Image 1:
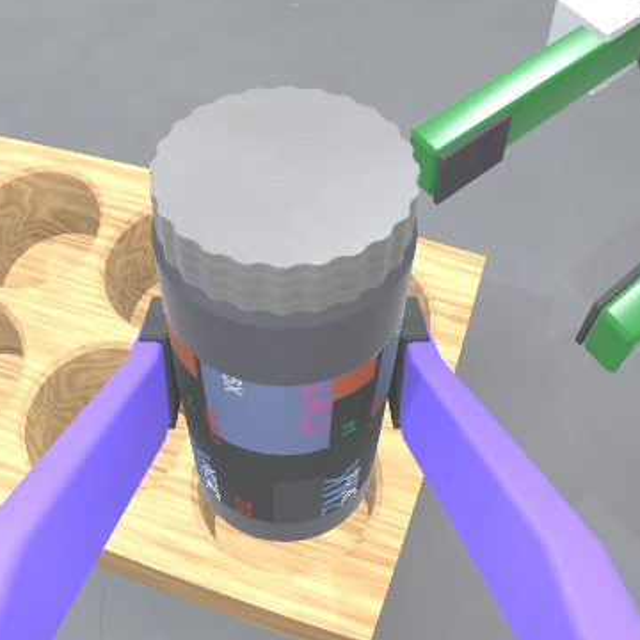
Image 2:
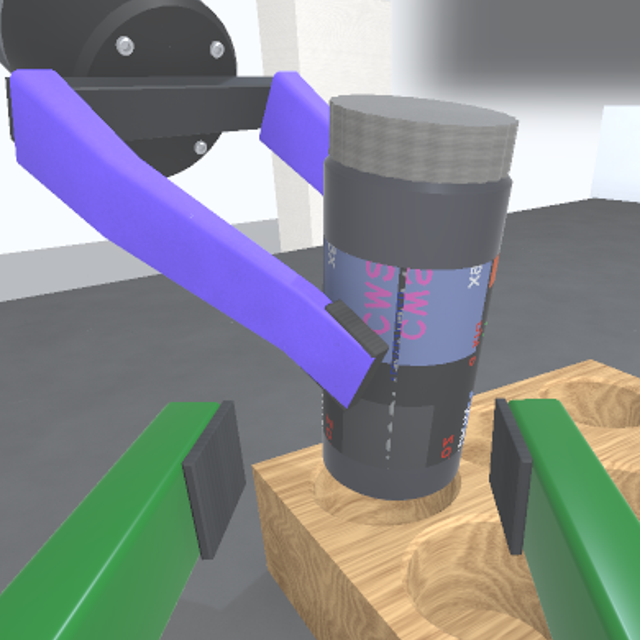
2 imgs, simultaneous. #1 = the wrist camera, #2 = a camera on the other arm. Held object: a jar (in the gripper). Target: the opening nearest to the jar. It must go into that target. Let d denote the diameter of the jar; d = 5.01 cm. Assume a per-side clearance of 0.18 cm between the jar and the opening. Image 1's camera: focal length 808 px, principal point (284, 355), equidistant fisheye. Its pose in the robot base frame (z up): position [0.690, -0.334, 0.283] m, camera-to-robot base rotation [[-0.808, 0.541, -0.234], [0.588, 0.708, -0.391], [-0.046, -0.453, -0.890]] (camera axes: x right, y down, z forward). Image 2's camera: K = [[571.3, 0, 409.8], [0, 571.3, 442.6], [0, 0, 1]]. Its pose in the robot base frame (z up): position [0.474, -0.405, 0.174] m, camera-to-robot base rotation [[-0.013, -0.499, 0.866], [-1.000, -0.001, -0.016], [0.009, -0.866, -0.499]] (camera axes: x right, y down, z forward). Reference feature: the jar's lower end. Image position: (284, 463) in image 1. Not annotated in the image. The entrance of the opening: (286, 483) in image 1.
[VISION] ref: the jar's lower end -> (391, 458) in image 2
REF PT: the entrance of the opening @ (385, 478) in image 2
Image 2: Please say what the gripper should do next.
Swing the jar's tail end 5° to the left and 7° away from the viewer, pivoting on its leading end. Move the jar 2 mm to the left and 2 mm away from the viewer. Then slide it straight in.
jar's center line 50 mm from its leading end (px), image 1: (284, 365)
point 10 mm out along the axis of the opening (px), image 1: (284, 472)
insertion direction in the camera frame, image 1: [0.05, 0.45, 0.89]
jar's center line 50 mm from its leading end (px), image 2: (403, 334)
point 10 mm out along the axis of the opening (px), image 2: (384, 455)
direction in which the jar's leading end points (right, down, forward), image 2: [-0.10, 0.80, 0.59]
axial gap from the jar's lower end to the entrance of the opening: 10 mm
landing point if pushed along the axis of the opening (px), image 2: (391, 480)
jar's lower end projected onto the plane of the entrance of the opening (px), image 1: (285, 474)
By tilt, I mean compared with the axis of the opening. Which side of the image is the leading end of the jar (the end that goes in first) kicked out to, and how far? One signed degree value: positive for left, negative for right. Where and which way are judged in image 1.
4°
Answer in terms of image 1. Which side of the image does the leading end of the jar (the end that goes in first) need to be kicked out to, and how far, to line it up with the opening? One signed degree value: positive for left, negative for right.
-4°
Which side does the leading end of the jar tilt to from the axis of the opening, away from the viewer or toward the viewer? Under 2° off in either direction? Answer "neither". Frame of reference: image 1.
toward
